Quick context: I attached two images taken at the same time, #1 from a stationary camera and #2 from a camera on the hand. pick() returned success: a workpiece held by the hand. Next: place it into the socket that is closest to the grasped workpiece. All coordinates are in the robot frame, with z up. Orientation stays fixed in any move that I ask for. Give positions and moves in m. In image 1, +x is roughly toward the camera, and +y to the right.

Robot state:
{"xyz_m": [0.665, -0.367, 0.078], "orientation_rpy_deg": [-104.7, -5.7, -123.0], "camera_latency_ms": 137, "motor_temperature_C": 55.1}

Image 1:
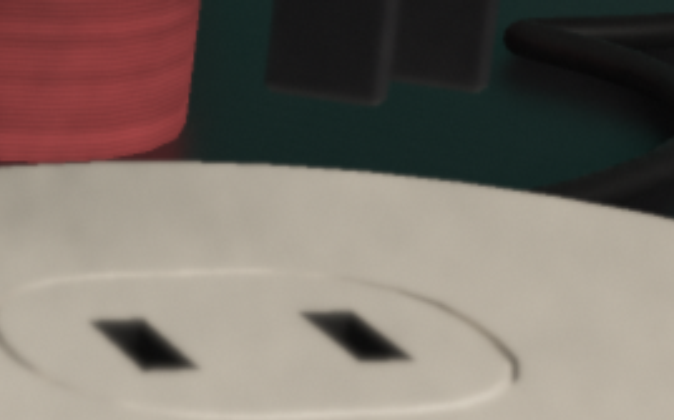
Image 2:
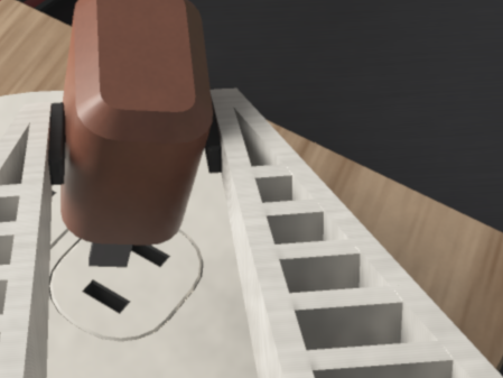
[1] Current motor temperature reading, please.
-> 55.1 C
